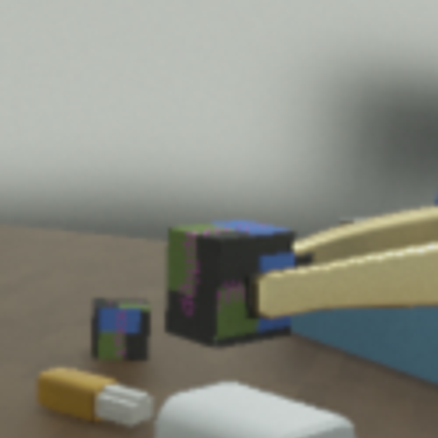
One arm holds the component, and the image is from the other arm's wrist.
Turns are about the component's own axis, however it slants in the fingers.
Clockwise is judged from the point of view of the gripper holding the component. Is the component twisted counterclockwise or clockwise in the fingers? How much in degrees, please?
counterclockwise, 6 deg
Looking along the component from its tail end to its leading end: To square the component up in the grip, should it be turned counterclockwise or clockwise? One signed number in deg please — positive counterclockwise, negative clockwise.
-6
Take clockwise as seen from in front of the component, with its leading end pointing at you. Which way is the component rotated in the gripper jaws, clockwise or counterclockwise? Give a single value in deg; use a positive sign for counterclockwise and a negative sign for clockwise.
-6
